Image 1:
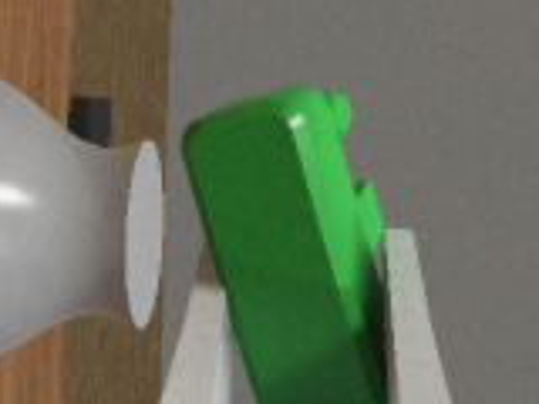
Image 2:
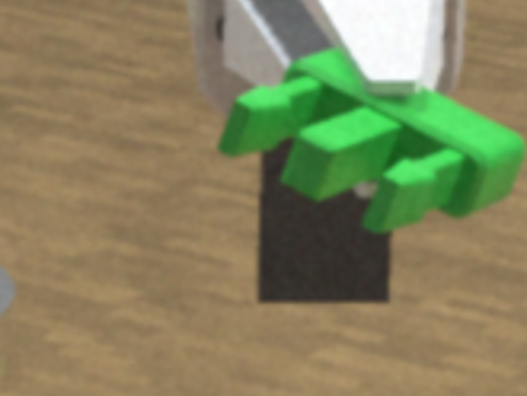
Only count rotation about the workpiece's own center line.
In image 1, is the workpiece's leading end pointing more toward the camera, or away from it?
away

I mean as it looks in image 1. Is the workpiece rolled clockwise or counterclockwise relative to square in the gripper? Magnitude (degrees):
counterclockwise, 16°

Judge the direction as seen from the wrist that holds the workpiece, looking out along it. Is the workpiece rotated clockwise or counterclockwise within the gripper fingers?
counterclockwise

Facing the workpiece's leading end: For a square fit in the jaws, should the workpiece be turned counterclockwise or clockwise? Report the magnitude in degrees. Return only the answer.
counterclockwise, 16°

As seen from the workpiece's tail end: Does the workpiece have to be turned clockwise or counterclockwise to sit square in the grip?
clockwise
